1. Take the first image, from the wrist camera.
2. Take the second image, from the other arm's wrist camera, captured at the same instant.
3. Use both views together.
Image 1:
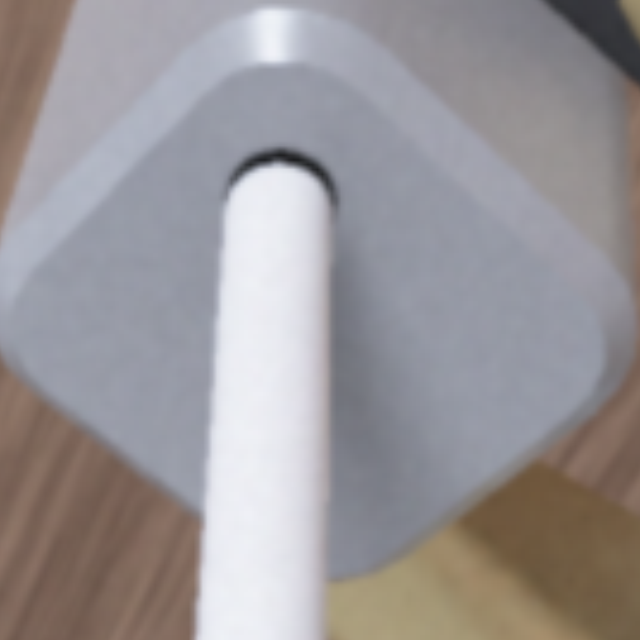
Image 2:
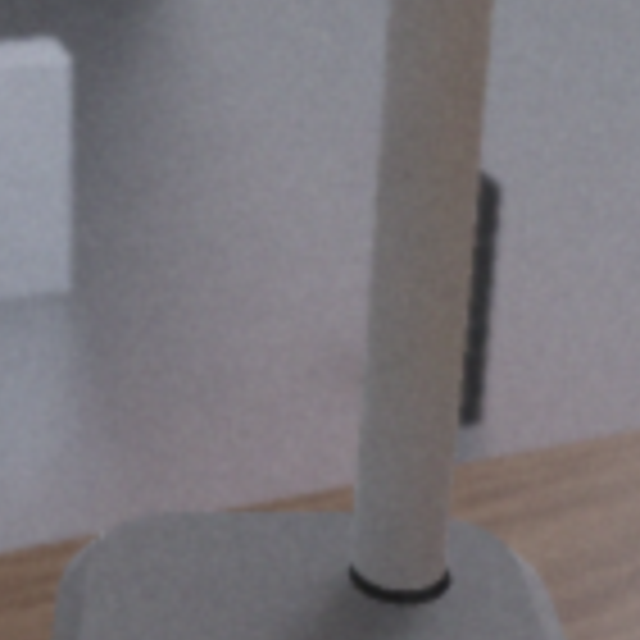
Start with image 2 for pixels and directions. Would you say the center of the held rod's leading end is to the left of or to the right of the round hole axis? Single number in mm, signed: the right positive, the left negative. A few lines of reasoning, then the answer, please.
Leading end at [397, 570], round hole at [399, 575]
Gap along the axis ≈ 0.3 mm
Pushed straight in, it lands at [396, 575]
Its miss has a component of 2.6 px to the left
Scale that way ≈ 16.8 px/mm
Offset = 2.6 / 16.8 = 0.2 mm
So: -0.2

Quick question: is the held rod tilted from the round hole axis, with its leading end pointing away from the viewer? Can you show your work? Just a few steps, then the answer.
Leading end at [397, 570]
30 mm back along its center line: [433, 98]
If it were straight, that would be at [414, 87]
The difference has a component of 9.1 px toward the viewer
At about 4.96 px/mm, that's 9.1 / 4.96 = 1.8 mm
Its tail end leans asin(1.8 / 30) = 3° that way, so its leading end points away from the viewer
So: Yes

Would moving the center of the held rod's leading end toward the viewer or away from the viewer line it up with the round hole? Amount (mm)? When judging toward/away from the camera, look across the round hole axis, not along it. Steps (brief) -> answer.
Image 2: leading end at [397, 570], round hole at [399, 575]
Image 1: leading end at [278, 205], round hole at [281, 201]
Let g be the gap along the axis, d the offset away from image 2's camera, and s the offset to the right in image 2
s ≈ -0.2 mm
In image 2 it looks 0.3 mm out along the axis: 0.85 g + 0.52 d = 0.3
In image 1 it looks 0.2 mm out along the axis: 0.5 g - 0.59 d - 0.64 s = 0.2
Solving: g = 0.3 mm, d = 0.1 mm
So: 0.1 mm toward

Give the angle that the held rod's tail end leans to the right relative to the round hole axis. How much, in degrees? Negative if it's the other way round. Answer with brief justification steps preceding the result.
Leading end at [397, 570]
30 mm back along its center line: [433, 98]
If it were straight, that would be at [414, 87]
The difference has a component of 19.4 px to the right
At about 18.11 px/mm, that's 19.4 / 18.11 = 1.1 mm
Its tail end leans asin(1.1 / 30) = 2° that way, so its leading end points to the left
So: 2
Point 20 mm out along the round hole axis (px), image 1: [245, 418]
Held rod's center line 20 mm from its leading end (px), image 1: [269, 433]
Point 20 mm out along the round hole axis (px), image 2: [410, 260]
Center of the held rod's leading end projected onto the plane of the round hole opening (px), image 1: [279, 203]
